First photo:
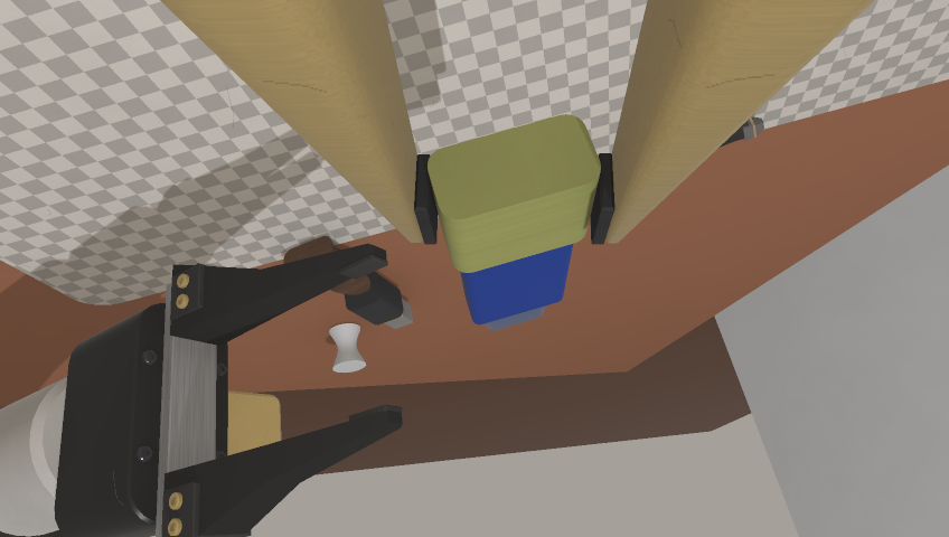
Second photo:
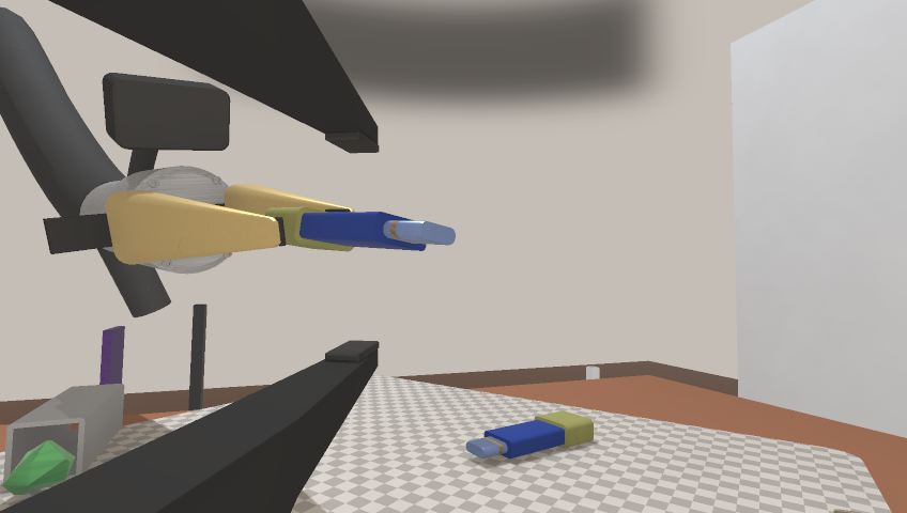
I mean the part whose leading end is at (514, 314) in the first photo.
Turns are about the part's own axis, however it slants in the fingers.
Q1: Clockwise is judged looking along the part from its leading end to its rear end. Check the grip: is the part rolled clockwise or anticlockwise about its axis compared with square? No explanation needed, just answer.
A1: Clockwise
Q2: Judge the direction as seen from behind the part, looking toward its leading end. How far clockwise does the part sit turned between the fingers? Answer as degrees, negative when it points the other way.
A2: -17
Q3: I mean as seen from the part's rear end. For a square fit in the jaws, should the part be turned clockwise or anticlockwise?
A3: Clockwise
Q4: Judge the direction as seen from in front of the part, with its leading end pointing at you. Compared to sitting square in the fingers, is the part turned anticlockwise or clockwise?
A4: Clockwise
